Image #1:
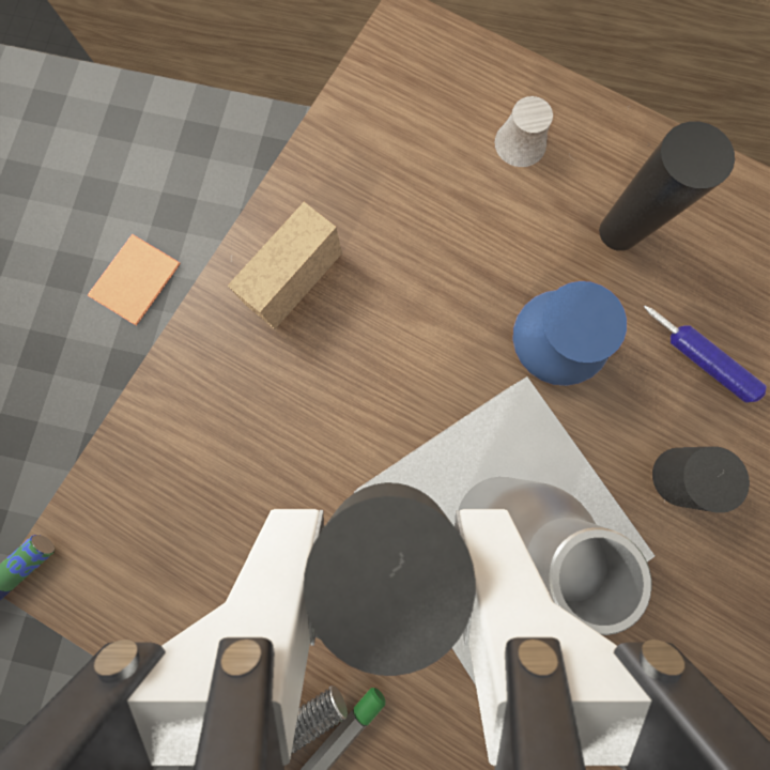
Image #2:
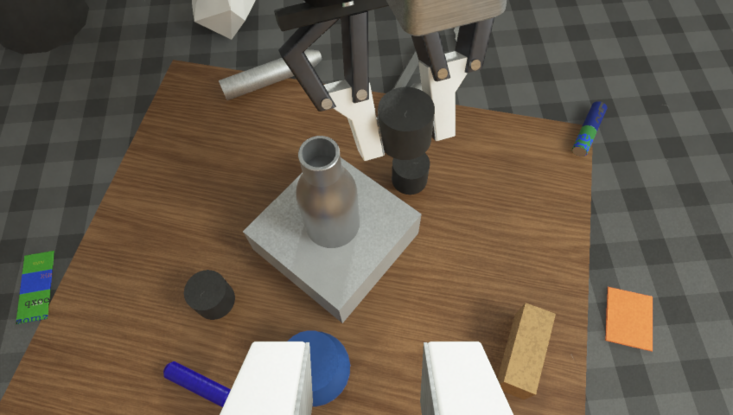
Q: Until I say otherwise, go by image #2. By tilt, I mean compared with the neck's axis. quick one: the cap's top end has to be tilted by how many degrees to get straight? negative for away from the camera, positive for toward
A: +2°
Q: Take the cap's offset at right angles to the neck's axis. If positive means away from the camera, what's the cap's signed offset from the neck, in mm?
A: +3.9 mm
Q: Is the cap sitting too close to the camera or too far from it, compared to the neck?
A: Too far
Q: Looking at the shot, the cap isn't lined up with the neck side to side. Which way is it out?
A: Right
